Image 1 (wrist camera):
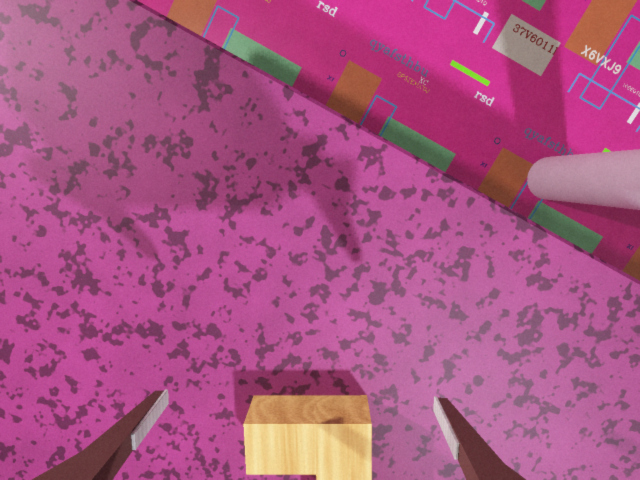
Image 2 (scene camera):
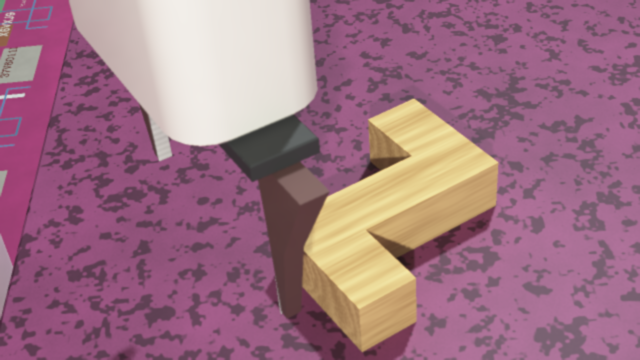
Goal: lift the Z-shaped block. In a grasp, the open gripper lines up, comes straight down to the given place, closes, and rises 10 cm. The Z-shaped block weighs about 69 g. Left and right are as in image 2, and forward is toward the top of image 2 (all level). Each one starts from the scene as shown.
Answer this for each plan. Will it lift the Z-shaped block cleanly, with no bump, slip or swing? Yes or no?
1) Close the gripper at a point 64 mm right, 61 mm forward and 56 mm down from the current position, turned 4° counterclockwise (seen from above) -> Yes
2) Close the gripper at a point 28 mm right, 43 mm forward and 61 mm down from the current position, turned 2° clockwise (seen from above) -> No
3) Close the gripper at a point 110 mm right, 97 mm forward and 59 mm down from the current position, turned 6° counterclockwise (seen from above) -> No
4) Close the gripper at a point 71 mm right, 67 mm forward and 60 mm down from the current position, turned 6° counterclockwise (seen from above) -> Yes
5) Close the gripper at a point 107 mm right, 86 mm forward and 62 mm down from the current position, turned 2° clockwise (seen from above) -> No
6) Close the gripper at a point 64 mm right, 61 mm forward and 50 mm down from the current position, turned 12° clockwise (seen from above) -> Yes
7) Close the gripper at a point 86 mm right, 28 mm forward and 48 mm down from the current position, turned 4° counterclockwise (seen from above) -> No
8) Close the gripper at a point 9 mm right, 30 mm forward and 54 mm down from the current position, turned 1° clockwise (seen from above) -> No
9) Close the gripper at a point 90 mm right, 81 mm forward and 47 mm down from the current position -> Yes
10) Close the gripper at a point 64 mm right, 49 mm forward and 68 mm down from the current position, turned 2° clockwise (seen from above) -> No
